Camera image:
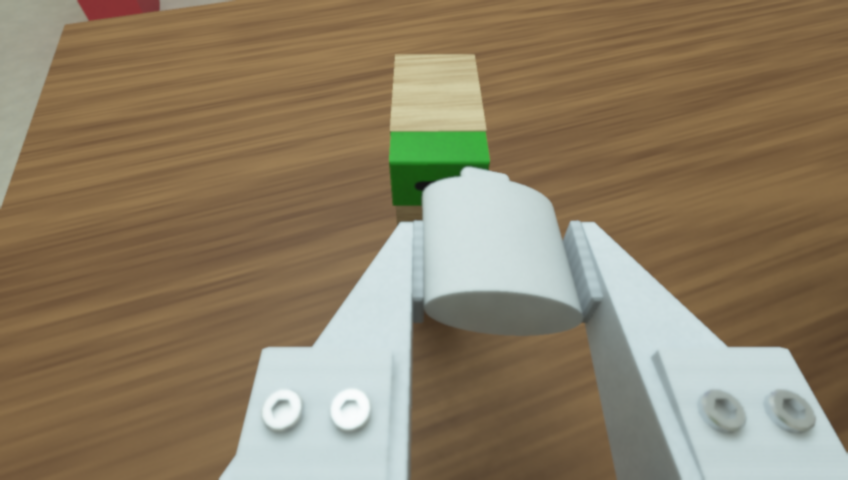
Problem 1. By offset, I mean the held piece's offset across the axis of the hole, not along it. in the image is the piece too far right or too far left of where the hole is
too far right

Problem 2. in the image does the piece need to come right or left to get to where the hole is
left

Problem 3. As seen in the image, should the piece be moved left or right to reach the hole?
Left

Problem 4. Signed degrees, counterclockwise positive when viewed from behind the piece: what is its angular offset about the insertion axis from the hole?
-15.0

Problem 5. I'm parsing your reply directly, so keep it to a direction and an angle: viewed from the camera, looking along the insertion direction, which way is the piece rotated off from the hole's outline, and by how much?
clockwise 15.0°

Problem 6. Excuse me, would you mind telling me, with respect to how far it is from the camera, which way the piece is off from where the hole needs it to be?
Too near the camera

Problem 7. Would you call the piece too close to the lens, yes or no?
Yes

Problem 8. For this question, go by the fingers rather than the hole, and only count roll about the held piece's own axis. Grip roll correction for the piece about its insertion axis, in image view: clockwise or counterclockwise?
counterclockwise

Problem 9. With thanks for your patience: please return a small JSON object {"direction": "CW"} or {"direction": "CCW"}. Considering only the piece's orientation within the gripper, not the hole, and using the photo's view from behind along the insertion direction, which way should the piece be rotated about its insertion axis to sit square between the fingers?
{"direction": "CCW"}

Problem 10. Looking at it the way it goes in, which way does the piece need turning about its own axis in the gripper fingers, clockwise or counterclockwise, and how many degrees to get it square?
15.0° counterclockwise
